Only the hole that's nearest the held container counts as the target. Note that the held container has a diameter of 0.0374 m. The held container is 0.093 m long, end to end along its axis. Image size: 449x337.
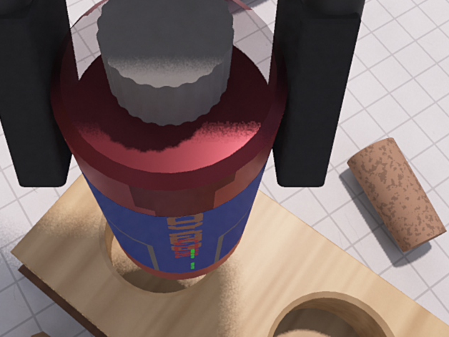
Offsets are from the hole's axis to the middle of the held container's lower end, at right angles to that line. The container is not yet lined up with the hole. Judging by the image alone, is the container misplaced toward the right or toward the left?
Toward the right
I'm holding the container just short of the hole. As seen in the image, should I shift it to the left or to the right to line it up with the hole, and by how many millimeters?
To the left, 5.0 mm
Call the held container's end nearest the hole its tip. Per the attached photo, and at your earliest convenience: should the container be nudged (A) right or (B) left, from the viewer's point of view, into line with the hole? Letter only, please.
B
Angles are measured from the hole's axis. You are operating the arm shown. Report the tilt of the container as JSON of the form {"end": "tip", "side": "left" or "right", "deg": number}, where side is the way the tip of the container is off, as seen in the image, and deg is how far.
{"end": "tip", "side": "right", "deg": 2}
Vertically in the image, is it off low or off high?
Low
